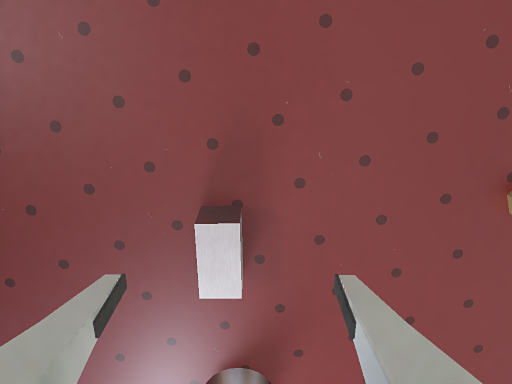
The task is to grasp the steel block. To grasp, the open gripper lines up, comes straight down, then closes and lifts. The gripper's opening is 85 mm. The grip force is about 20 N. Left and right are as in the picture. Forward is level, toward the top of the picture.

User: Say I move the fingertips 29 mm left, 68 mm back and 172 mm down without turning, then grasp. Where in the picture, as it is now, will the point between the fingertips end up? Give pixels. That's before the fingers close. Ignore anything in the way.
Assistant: [211, 240]

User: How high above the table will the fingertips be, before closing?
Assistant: 11 mm

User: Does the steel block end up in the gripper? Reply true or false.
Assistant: true

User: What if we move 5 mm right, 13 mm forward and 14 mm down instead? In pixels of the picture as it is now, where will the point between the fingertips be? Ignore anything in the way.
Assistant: [243, 236]
